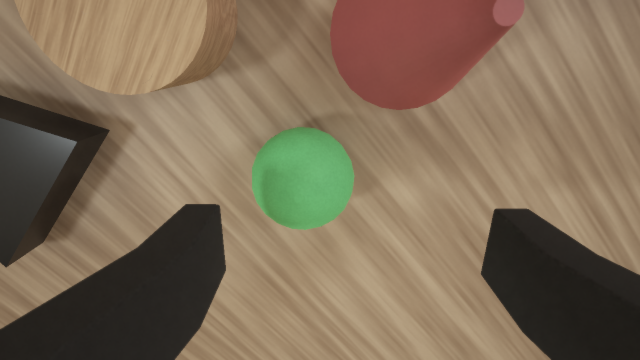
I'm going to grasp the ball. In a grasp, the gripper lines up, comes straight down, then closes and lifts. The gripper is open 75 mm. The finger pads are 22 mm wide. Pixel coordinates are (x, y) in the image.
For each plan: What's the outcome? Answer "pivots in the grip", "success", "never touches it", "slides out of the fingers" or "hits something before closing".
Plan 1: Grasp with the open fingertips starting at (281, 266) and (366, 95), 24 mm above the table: hits something before closing
